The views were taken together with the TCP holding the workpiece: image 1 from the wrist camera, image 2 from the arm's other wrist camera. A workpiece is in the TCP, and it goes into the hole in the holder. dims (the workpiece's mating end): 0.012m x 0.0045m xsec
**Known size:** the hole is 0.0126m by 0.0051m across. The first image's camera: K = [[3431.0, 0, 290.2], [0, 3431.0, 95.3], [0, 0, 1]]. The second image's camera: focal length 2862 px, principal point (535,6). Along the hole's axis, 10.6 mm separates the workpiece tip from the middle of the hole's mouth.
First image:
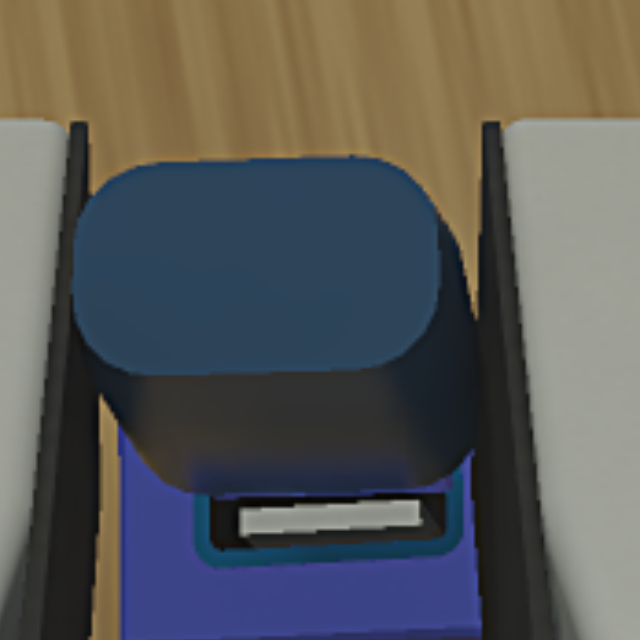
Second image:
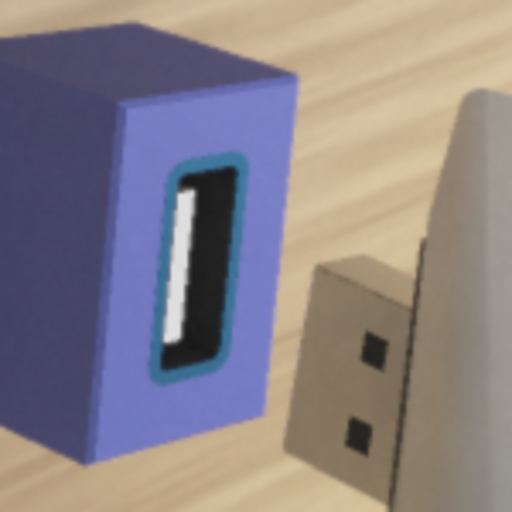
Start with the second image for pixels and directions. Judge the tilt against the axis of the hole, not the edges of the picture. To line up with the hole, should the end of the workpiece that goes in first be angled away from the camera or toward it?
away
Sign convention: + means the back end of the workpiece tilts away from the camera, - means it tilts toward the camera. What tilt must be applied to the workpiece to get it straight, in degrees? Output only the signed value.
-2
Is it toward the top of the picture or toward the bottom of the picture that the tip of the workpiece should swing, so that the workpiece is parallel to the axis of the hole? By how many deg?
Down, 3 degrees
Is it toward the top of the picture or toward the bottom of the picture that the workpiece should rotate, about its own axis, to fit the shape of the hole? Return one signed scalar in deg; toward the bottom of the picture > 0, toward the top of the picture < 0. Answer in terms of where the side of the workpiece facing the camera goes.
1
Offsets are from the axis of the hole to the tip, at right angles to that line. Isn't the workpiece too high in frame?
No
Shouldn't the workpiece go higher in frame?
Yes
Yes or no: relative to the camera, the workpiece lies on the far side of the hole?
Yes
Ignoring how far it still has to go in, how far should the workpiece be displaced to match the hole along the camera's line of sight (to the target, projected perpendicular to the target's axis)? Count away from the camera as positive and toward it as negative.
-0.8 mm
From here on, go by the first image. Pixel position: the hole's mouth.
(327,497)
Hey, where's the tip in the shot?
(332,451)
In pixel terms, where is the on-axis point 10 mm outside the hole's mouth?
(293,455)
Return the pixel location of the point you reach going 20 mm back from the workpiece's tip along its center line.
(288,345)
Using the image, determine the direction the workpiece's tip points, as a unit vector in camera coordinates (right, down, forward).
[0.11, 0.33, 0.94]
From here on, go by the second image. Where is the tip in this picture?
(321,351)
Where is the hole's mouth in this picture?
(198,268)
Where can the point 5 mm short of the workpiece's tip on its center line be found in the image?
(383,382)
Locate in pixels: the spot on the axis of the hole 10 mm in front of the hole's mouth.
(317,314)
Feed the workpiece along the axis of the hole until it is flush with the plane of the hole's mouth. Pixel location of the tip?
(195,300)
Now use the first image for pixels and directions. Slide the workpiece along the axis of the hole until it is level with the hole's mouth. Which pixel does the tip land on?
(366,495)
